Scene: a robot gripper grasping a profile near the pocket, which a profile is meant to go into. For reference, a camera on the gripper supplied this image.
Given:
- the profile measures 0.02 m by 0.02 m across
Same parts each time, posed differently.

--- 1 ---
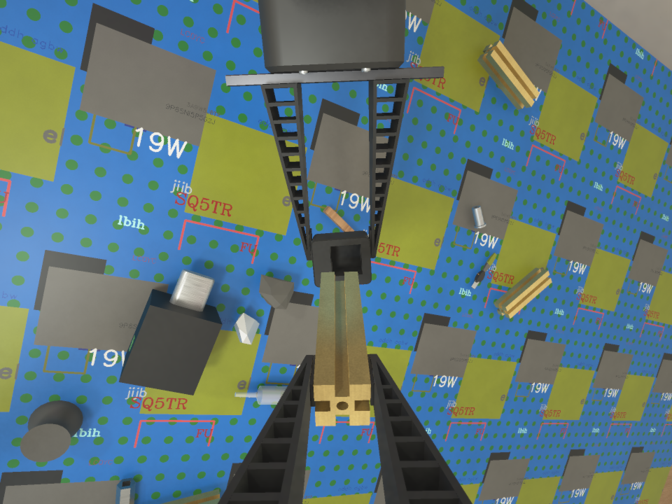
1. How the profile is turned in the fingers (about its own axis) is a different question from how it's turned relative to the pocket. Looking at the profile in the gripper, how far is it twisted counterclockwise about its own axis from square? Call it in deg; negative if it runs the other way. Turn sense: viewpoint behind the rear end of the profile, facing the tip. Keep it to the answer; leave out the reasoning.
0

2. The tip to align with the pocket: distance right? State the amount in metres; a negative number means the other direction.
+0.0047

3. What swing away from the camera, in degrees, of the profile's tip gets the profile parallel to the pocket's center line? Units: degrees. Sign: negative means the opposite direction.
+11

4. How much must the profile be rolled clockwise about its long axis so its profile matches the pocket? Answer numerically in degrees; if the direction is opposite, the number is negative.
-3

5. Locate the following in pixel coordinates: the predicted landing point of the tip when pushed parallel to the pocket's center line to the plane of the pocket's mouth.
[339, 266]

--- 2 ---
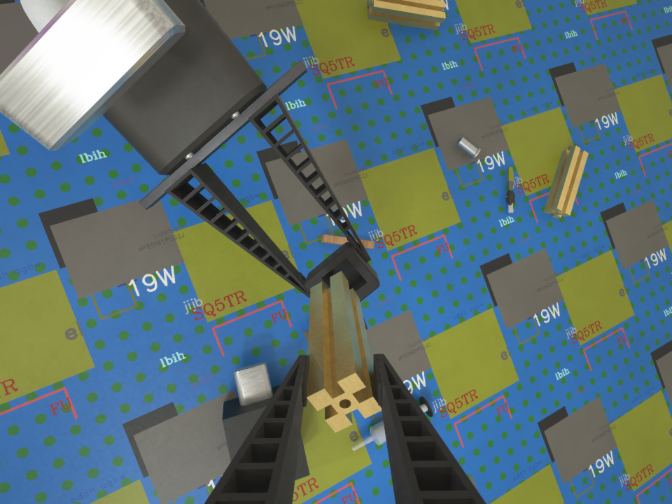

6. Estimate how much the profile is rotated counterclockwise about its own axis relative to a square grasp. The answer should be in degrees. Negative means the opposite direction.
+30

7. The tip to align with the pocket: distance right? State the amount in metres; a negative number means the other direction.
+0.0048

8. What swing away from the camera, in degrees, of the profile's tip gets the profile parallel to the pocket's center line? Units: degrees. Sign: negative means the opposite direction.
+10

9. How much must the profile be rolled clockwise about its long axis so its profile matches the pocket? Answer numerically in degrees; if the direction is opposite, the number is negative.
-10

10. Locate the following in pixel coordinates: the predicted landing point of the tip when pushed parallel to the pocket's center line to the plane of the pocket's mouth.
[336, 279]

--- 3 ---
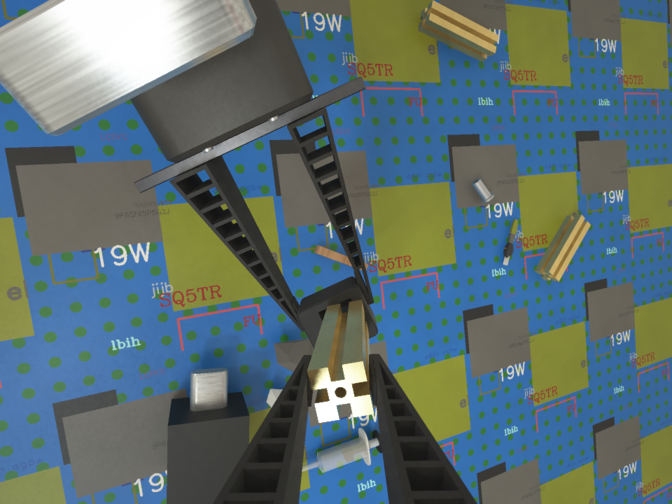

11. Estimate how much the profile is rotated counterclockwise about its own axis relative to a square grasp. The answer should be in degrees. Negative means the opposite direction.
+11

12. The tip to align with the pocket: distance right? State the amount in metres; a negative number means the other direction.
-0.0036

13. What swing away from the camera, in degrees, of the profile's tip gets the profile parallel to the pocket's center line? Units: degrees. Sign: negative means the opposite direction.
-6

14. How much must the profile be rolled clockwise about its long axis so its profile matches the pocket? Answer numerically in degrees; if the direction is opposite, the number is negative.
-14

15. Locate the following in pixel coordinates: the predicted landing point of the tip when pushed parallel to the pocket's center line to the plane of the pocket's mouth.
[348, 317]

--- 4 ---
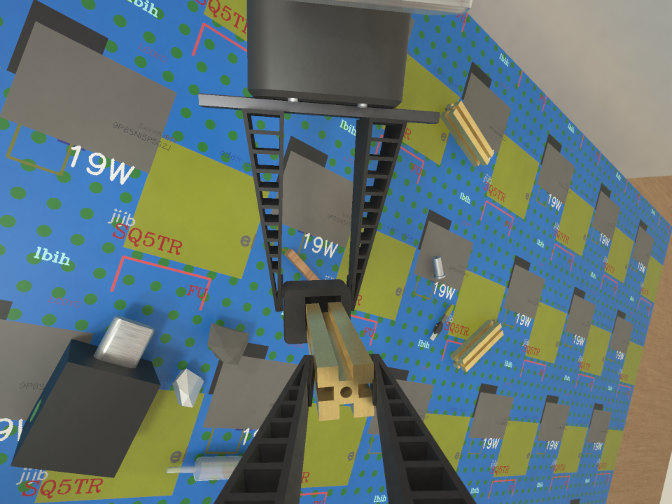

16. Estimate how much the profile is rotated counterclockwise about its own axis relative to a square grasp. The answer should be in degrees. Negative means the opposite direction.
0

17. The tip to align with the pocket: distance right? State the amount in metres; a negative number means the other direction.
+0.0009

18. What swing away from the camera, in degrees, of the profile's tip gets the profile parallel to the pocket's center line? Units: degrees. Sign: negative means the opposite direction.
-1

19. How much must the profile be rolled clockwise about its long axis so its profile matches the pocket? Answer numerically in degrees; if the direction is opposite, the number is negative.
+1

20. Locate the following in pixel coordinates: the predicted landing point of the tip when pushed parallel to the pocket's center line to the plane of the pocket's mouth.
[323, 317]

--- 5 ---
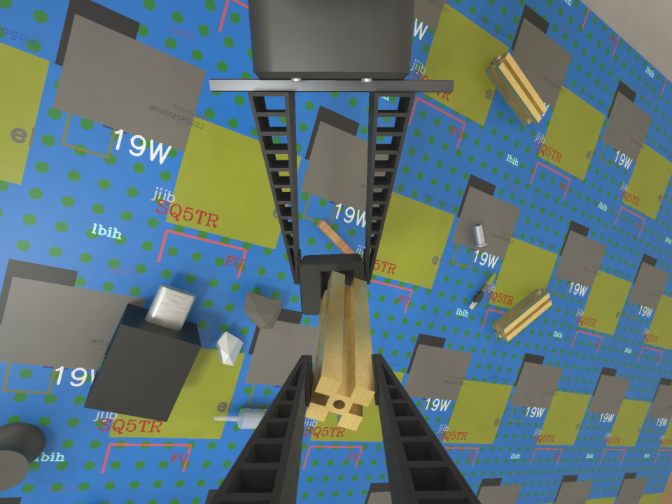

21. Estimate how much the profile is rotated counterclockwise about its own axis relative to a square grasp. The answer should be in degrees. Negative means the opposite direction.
-20

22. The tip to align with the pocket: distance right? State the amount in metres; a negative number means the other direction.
-0.0035

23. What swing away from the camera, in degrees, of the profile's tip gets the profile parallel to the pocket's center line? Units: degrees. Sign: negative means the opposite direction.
+9

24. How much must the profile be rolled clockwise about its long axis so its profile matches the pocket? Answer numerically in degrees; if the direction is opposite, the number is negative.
-21

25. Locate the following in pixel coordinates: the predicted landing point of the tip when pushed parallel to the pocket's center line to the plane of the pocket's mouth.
[343, 282]

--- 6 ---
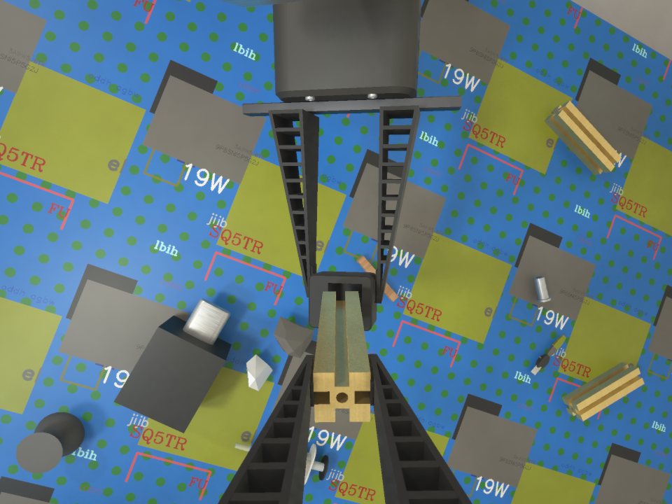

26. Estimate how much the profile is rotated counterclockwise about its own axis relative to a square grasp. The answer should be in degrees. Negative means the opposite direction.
0

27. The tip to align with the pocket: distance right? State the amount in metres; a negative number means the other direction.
0.0000

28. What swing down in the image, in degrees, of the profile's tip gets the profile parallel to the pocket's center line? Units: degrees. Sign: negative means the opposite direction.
+12

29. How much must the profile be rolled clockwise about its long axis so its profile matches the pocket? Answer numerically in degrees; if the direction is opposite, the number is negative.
0

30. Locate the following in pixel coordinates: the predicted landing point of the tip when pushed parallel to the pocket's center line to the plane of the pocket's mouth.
[344, 304]

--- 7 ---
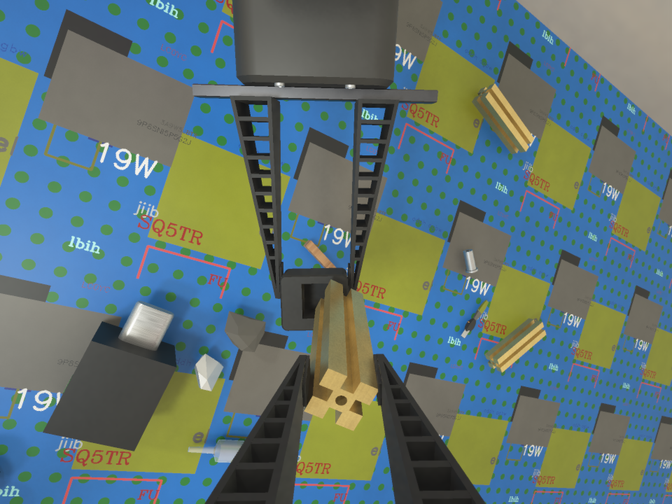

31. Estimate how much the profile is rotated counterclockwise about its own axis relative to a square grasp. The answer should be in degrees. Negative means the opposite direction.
-27

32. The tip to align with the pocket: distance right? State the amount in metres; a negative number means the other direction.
-0.0109

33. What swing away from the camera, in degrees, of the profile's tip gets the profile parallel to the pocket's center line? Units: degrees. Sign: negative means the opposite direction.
+9

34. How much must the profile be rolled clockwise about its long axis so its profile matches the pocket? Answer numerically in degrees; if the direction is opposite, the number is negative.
-27

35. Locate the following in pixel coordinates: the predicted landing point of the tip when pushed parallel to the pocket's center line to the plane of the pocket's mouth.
[338, 299]

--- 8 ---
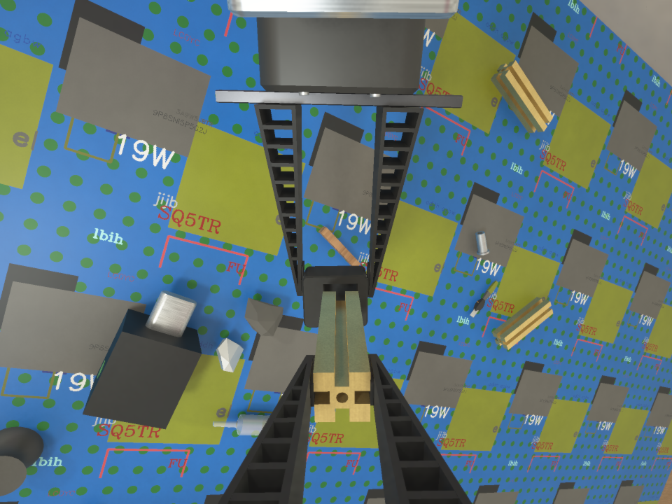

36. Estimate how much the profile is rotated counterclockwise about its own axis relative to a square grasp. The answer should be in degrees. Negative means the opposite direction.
0

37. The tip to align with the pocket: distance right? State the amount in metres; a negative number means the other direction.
0.0000

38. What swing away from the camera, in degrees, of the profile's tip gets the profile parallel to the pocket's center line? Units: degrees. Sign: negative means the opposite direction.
0

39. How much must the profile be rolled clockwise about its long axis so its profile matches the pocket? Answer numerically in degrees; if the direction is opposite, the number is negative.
0

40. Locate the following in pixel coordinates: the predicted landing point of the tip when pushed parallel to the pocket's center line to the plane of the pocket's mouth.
[340, 300]
